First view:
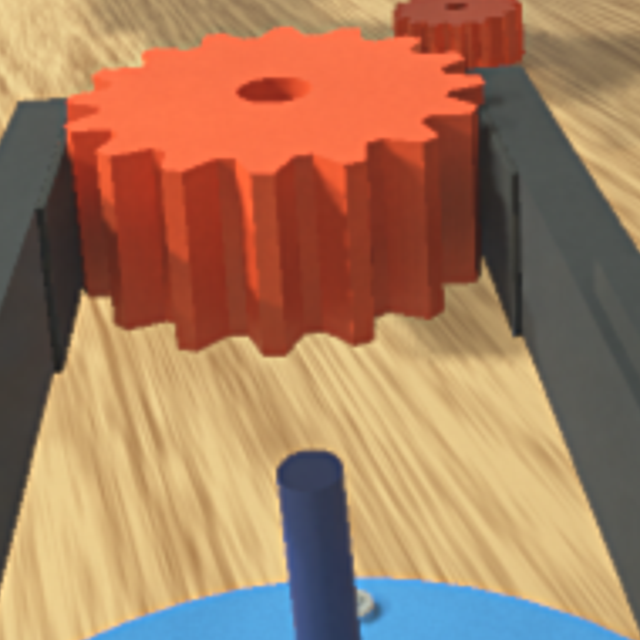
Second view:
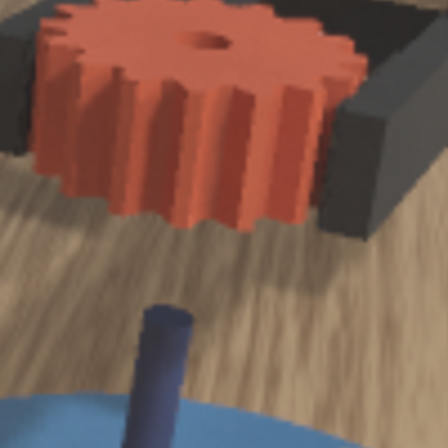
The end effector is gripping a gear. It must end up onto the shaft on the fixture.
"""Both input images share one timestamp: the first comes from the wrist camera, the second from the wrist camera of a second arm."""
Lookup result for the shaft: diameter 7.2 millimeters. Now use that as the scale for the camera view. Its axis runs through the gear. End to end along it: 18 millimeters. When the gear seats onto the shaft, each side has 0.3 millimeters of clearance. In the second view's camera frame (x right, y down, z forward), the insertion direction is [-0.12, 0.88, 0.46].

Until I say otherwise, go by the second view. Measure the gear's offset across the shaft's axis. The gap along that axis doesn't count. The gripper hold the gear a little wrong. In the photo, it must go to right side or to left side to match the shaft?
Right side

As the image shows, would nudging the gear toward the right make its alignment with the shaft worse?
No

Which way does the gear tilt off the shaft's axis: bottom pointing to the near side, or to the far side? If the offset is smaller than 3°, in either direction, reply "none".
none

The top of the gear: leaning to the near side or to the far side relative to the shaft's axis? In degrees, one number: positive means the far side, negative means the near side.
1

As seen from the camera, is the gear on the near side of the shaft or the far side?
near
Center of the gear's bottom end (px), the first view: [284, 248]
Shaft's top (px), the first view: [309, 469]
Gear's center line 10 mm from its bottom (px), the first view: [278, 159]
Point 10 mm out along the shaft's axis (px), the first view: [300, 385]
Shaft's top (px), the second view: [168, 316]
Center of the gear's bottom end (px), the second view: [186, 168]
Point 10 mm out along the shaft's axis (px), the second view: [179, 251]
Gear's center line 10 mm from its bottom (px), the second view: [195, 96]
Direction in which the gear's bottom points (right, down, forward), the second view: [-0.09, 0.89, 0.44]
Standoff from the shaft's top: 23.7 mm
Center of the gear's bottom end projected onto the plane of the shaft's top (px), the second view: [159, 326]
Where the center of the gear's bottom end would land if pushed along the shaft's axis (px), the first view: [306, 448]

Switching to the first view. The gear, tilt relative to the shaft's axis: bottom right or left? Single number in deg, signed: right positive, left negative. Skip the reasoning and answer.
-2
